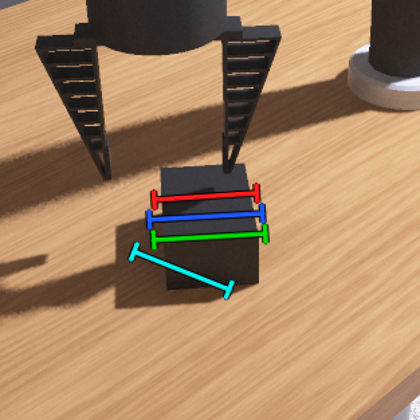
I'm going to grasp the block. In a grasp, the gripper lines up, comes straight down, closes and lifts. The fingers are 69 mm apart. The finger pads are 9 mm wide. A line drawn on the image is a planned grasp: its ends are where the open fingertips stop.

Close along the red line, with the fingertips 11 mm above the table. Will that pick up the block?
Yes.
